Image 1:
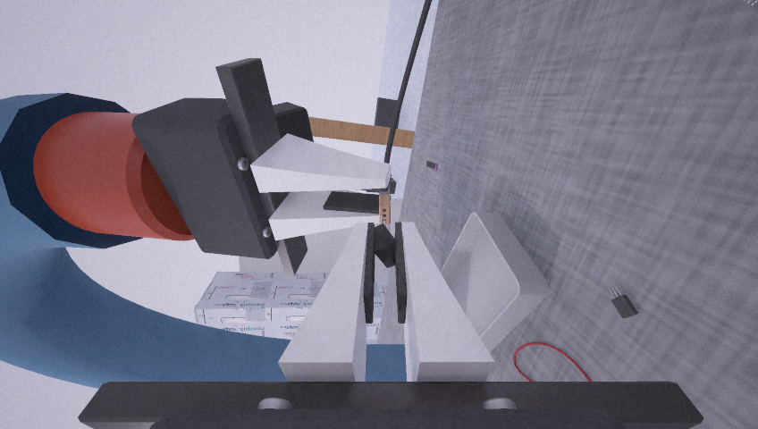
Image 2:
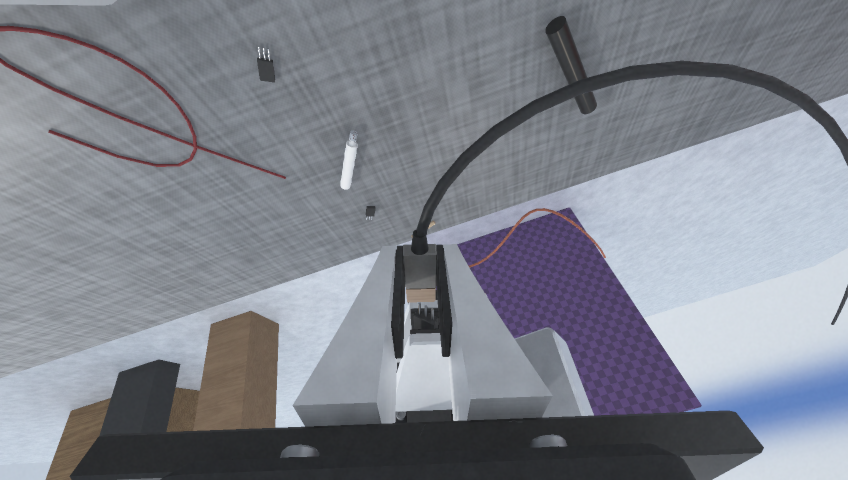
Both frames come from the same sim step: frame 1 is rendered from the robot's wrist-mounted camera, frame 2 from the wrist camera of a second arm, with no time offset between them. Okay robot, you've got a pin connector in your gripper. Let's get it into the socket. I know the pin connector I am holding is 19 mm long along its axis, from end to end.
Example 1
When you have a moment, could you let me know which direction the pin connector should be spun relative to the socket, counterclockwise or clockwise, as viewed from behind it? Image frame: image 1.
Clockwise

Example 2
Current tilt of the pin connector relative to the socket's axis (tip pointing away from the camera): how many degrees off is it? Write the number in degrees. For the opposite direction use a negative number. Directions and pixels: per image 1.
0

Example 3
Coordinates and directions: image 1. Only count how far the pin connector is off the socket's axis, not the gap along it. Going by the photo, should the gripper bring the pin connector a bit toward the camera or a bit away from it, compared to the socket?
A bit away from the camera, 1.6 mm.

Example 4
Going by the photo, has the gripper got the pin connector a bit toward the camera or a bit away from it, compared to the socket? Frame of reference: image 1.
A bit toward the camera, 1.6 mm.

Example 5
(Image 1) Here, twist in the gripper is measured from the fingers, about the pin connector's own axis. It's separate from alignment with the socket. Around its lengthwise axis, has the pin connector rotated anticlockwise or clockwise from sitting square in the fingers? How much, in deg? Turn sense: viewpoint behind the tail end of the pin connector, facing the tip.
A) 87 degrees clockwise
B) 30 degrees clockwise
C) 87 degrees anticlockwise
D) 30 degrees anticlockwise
D

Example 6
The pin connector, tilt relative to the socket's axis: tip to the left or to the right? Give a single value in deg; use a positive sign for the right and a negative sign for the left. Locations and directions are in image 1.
0

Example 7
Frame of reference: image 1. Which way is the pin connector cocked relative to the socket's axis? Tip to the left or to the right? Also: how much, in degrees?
0 degrees
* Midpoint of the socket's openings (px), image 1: (384, 215)
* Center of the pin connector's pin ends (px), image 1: (384, 221)
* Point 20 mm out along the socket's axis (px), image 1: (385, 251)
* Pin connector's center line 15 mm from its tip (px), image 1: (385, 249)
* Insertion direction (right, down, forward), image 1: [0.01, -0.61, 0.79]
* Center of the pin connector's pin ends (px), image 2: (425, 306)
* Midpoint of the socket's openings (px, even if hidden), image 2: (421, 297)
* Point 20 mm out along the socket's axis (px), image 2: (421, 326)
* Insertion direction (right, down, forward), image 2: [0.00, -0.68, -0.73]
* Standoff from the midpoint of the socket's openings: 5.7 mm
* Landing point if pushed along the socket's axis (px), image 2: (425, 297)
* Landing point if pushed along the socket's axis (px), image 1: (384, 212)

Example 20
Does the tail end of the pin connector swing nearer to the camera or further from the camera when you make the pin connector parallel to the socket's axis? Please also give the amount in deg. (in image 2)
0 degrees
